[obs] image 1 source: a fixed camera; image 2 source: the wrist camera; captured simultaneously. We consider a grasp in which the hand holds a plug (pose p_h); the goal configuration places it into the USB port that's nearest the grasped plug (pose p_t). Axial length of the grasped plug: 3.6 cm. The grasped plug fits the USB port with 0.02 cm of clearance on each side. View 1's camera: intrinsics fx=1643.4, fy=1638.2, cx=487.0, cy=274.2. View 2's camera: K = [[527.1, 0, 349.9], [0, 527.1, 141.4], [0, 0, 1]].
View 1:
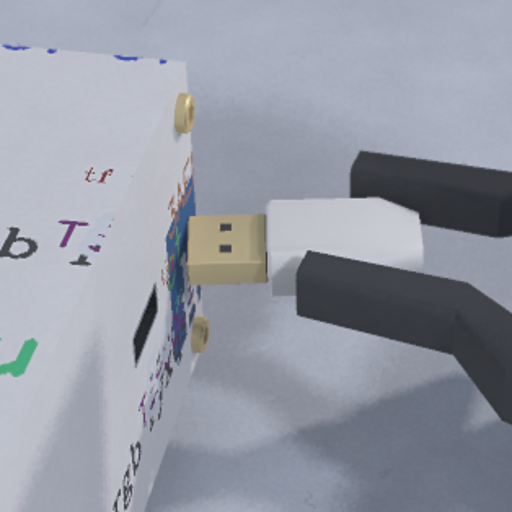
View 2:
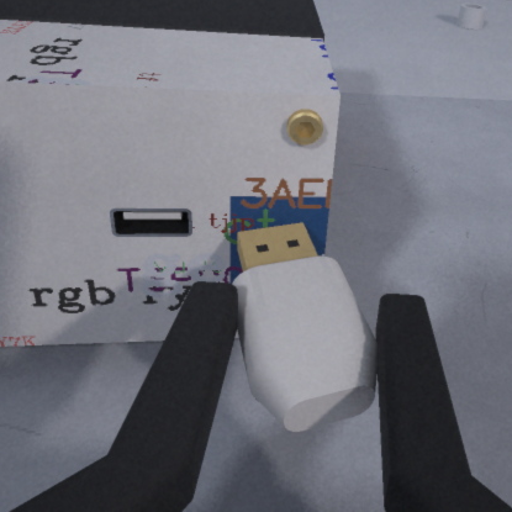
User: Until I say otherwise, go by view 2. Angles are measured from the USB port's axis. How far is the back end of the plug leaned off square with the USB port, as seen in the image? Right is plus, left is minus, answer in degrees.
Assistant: 12°
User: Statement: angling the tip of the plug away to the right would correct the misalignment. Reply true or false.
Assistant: true
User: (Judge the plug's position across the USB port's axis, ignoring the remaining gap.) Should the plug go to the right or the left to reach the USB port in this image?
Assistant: The left
